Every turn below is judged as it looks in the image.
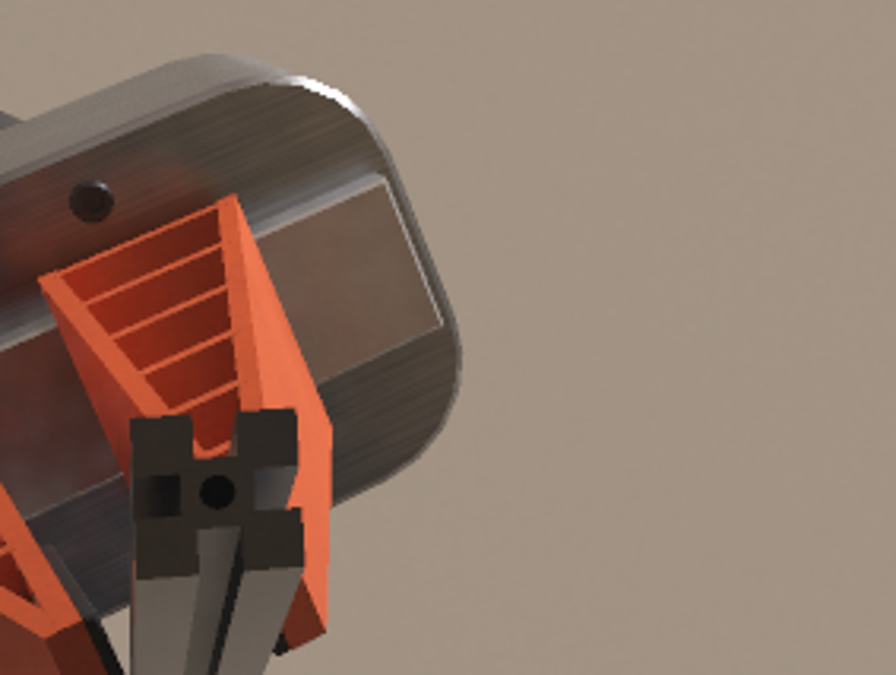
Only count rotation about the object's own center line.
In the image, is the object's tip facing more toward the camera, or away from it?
Toward
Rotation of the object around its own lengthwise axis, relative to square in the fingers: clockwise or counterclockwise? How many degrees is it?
Clockwise, 22.3°
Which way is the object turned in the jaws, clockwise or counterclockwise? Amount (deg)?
Clockwise, 22.3°
